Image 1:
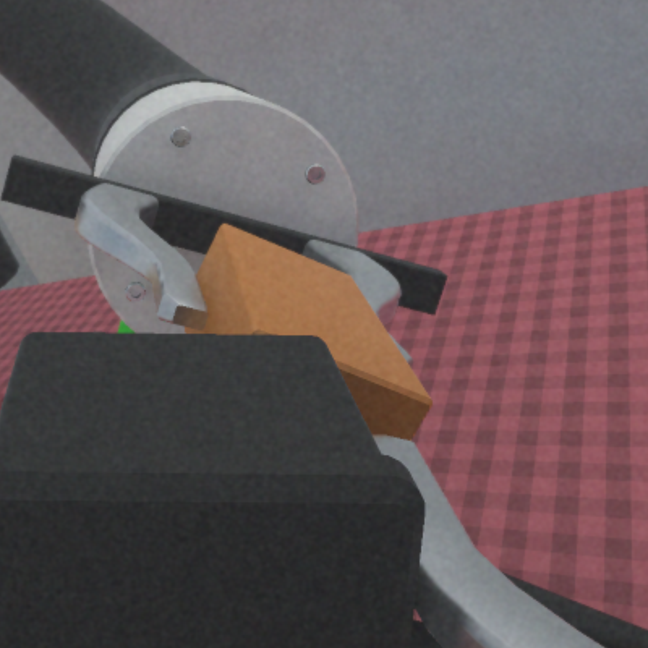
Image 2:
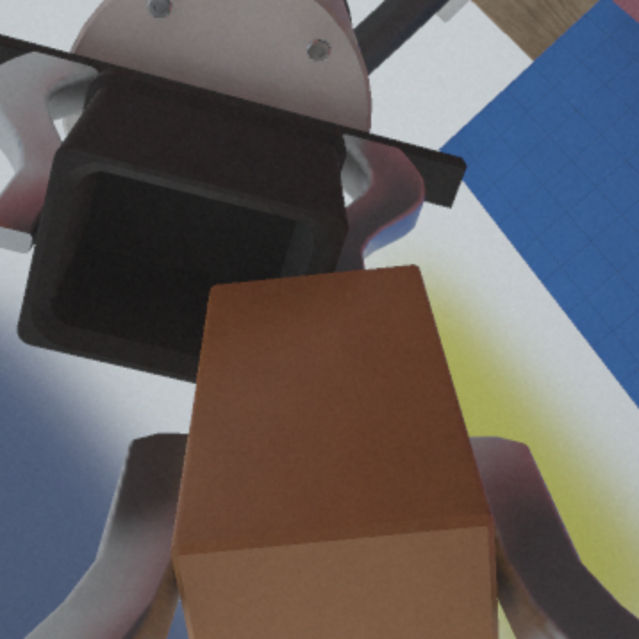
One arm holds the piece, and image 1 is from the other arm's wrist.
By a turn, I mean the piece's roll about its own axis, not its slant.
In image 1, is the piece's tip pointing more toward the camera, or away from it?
Toward
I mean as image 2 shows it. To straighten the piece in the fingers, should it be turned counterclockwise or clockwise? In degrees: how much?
8 degrees clockwise
